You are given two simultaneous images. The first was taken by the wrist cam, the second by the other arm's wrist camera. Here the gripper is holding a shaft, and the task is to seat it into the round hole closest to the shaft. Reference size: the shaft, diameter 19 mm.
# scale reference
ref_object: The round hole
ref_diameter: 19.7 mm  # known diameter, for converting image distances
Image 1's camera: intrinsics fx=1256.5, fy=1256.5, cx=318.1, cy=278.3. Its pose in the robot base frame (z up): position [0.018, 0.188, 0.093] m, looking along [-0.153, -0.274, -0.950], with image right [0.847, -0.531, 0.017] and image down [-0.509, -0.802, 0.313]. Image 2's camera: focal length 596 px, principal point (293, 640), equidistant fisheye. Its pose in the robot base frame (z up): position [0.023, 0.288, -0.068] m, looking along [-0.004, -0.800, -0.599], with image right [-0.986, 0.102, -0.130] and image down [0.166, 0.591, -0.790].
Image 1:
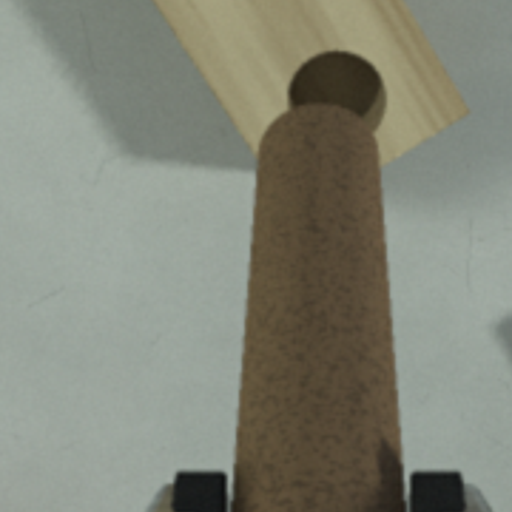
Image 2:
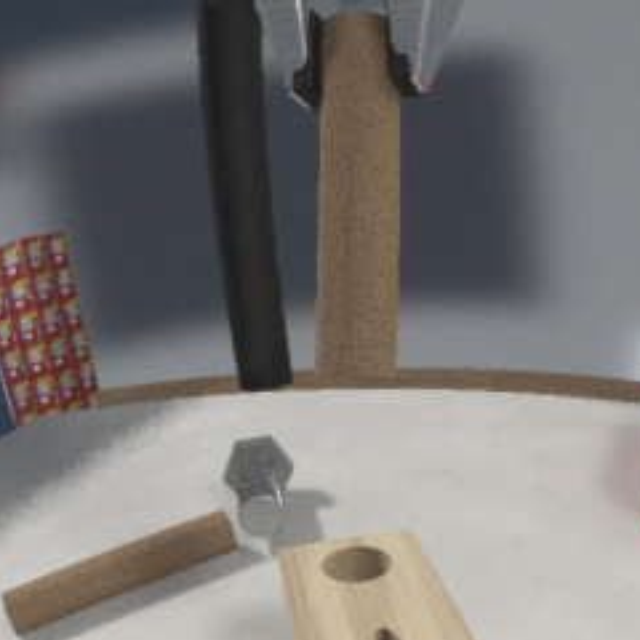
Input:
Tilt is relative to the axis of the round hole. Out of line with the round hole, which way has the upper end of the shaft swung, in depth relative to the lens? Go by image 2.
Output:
Away from the lens

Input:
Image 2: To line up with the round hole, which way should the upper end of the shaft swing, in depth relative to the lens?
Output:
Toward the lens

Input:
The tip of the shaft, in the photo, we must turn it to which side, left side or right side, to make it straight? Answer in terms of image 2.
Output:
right

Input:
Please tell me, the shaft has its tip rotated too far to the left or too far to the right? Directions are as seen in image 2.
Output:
Too far to the left.

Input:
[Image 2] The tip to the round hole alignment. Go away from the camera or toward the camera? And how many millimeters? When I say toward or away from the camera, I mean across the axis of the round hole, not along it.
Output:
away, 2.2 mm

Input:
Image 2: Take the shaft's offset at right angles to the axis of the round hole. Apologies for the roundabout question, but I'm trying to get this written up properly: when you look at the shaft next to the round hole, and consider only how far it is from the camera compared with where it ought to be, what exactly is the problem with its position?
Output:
It's too close to the camera

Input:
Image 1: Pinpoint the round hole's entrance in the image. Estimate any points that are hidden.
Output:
(336, 100)

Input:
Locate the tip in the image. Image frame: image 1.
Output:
(318, 157)

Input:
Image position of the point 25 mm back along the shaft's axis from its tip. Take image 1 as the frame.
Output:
(318, 247)

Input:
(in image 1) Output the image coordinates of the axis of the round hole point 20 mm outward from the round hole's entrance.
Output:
(340, 120)

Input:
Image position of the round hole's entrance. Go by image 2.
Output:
(356, 563)

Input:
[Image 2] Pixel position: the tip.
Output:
(355, 378)

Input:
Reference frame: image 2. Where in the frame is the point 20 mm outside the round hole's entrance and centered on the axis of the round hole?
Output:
(350, 497)

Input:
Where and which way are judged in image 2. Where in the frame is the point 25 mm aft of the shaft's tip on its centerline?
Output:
(358, 277)

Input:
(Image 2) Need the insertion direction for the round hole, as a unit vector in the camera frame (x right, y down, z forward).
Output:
[0.13, 0.79, 0.60]

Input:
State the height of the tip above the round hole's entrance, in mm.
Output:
52.1 mm

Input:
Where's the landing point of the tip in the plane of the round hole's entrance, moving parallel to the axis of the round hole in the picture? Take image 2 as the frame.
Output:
(371, 566)

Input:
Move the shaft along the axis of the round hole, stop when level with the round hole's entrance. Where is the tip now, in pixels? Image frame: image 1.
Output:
(314, 98)
